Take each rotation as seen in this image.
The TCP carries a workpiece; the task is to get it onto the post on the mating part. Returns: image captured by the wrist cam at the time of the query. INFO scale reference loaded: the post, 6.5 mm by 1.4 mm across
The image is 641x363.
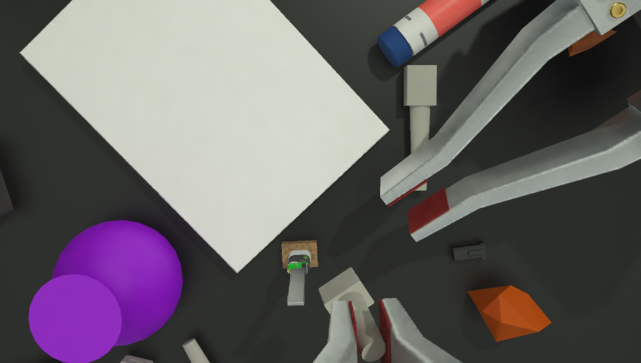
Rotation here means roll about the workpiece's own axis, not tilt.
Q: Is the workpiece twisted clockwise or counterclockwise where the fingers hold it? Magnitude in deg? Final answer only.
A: Counterclockwise, 30 deg
